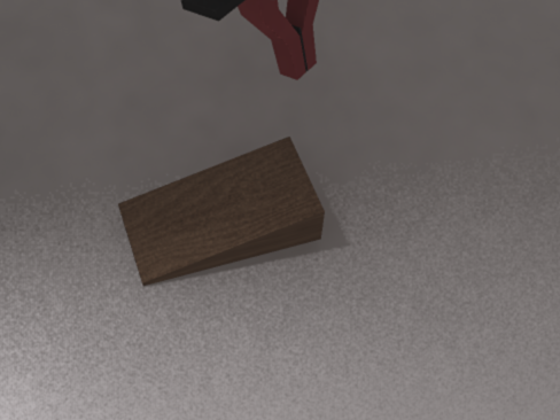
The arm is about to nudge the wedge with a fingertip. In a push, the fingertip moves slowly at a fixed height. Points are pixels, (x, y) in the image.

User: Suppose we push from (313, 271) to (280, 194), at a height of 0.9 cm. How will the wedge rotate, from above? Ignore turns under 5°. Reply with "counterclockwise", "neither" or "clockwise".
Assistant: counterclockwise
